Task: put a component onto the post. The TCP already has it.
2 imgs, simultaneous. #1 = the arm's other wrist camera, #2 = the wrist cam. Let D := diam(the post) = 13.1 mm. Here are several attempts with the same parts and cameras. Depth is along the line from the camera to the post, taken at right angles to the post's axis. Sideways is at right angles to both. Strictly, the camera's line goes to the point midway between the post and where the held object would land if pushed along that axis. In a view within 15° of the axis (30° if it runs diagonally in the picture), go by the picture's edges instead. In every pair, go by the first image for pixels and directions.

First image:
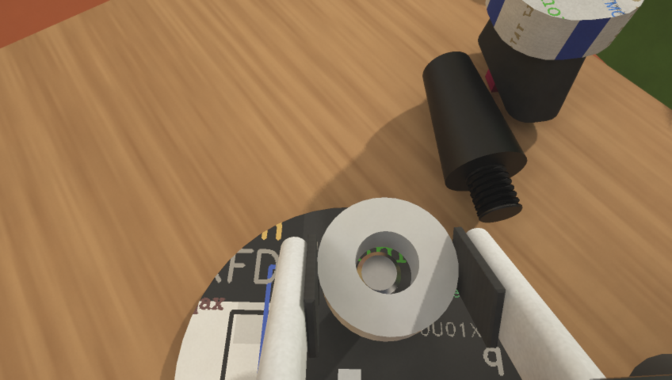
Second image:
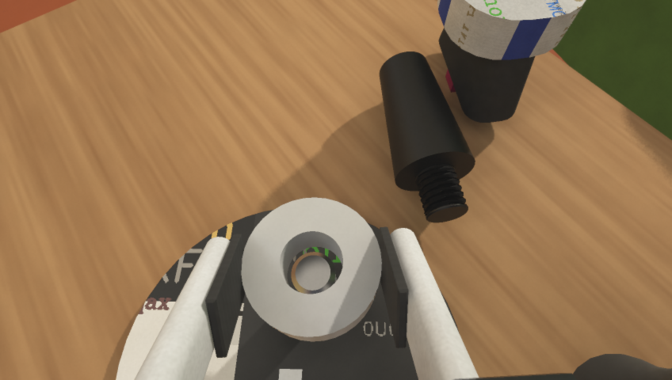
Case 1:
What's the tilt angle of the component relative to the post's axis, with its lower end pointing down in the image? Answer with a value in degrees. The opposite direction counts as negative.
0

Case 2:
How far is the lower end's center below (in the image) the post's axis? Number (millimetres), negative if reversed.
+1

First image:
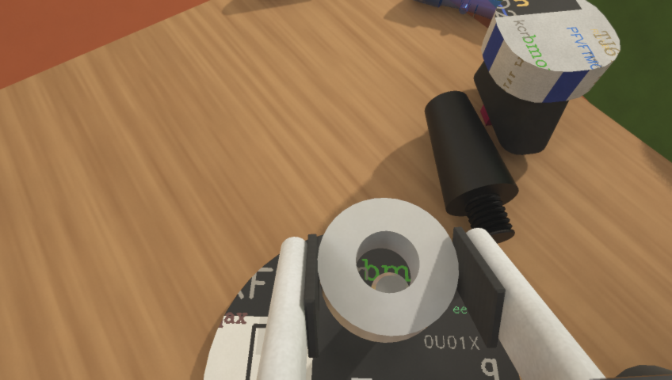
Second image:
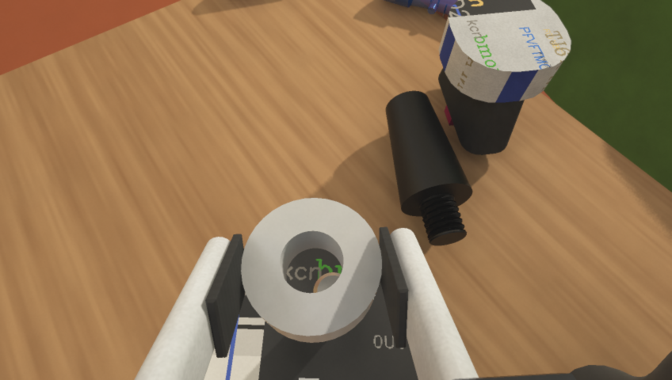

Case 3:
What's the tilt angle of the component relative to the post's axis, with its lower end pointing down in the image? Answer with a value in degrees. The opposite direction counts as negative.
0

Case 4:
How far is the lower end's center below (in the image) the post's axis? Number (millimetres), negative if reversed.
0

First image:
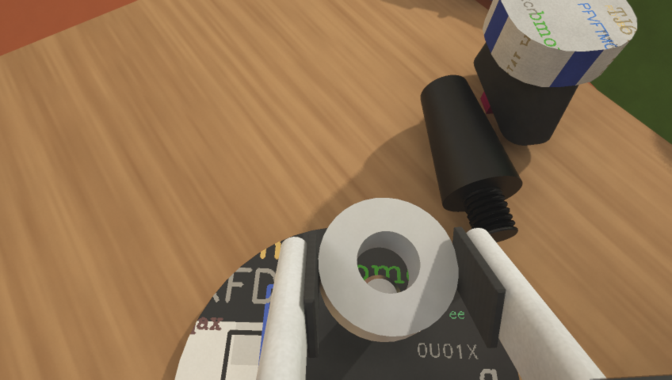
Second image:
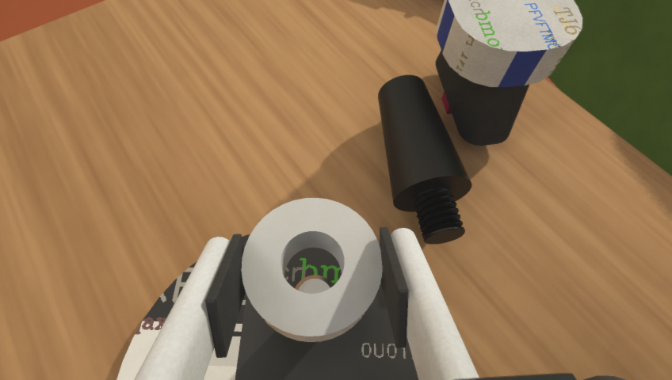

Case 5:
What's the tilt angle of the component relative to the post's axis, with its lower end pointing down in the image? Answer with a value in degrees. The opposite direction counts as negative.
0

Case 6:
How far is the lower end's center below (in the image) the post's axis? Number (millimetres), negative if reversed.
-5

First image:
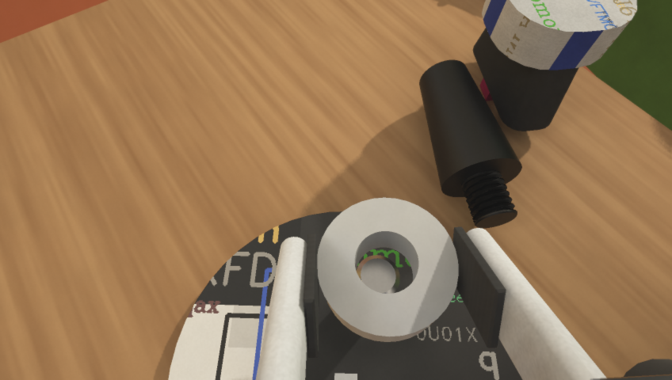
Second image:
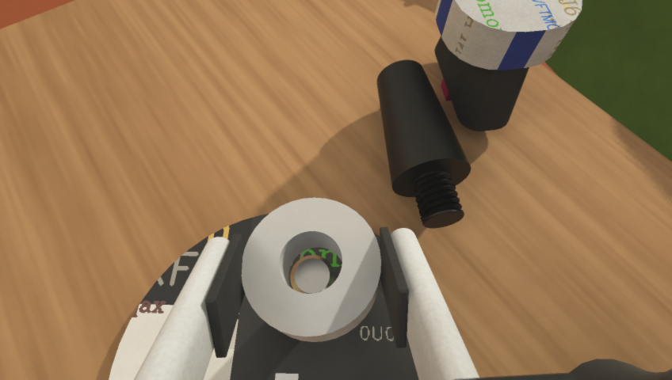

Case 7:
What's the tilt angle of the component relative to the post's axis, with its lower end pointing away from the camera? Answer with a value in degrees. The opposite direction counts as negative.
+2
